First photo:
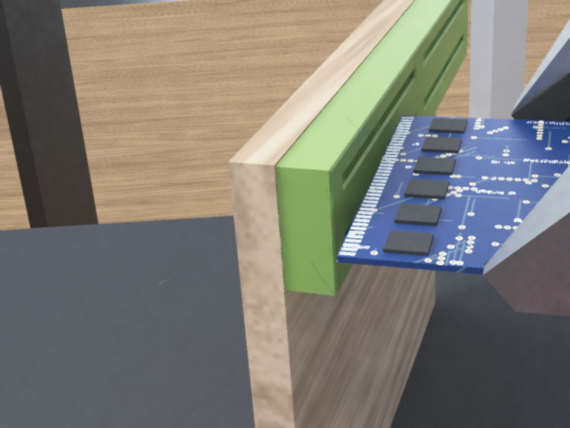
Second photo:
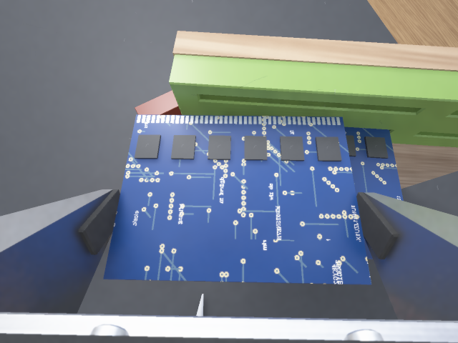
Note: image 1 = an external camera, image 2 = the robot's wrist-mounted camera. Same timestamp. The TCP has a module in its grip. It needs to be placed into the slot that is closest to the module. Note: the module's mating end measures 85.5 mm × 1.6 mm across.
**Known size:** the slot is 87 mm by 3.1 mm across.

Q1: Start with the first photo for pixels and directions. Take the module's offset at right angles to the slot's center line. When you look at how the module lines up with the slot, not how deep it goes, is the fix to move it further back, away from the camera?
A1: Yes

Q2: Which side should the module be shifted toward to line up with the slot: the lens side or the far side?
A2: the far side

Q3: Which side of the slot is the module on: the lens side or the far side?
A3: the lens side

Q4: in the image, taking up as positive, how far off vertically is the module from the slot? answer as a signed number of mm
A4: -16.1 mm

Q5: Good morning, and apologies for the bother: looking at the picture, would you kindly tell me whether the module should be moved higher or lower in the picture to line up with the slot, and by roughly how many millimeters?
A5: Higher, by 16.1 mm

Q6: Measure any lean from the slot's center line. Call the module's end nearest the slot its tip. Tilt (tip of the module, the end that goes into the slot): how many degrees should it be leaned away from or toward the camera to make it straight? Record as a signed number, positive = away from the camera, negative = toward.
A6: 2.5°

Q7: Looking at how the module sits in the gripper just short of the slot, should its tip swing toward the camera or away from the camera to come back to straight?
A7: Its tip should swing 2.5° away from the camera.

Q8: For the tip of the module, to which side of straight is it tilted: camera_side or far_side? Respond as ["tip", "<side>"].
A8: ["tip", "camera_side"]
